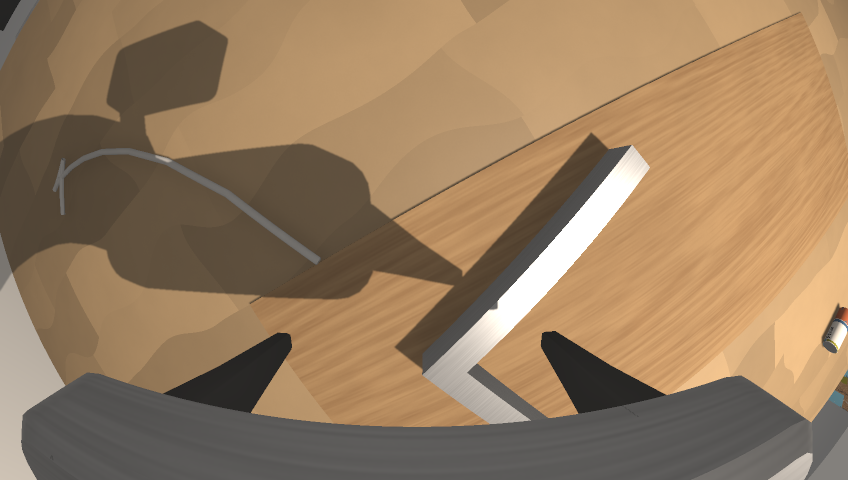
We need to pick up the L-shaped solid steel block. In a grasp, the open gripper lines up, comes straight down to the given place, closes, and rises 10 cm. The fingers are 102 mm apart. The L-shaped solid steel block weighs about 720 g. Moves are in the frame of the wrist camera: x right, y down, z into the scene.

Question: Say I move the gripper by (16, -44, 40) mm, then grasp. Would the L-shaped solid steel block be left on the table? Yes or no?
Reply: Yes
